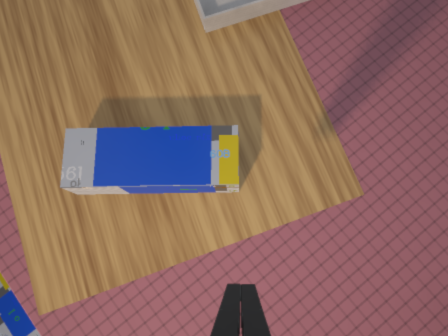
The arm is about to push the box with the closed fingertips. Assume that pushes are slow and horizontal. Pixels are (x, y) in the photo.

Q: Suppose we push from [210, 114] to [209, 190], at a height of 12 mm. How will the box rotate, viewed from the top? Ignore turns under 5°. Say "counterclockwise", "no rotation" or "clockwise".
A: clockwise
